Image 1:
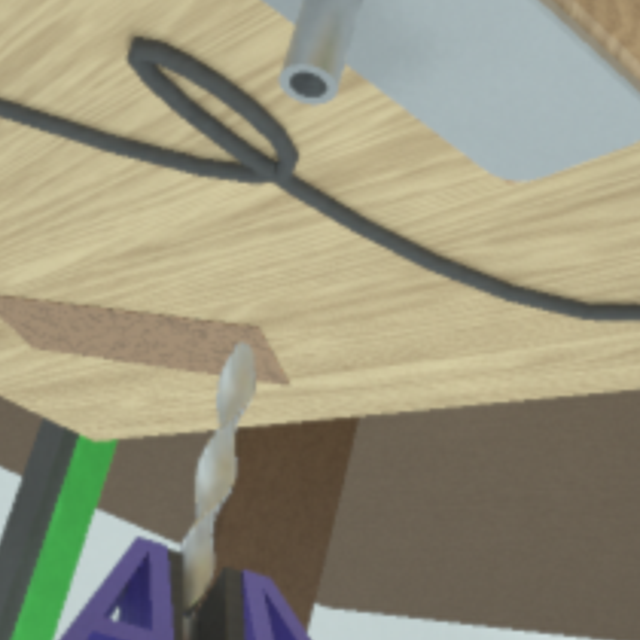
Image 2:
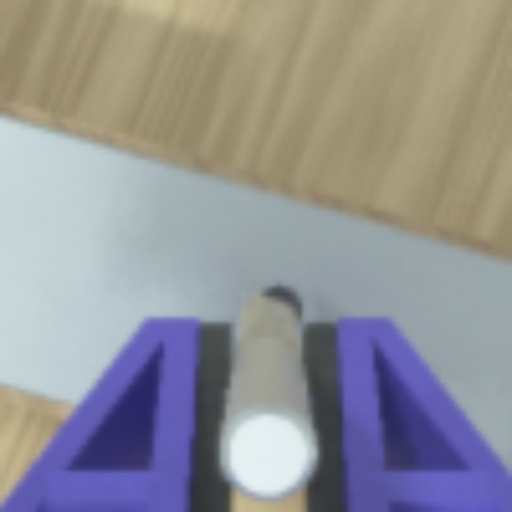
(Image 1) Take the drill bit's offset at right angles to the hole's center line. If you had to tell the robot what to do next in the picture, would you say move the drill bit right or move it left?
I'd say move it left.
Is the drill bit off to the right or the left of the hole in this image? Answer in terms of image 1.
The right
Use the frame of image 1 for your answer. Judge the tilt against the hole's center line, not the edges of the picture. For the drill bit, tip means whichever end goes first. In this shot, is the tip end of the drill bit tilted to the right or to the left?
It's tilted to the left.
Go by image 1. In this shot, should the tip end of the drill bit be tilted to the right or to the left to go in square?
It should be tilted to the right.
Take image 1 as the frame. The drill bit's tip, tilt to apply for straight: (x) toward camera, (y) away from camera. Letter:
x
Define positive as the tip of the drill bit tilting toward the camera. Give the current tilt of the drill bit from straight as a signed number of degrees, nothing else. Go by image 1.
-5
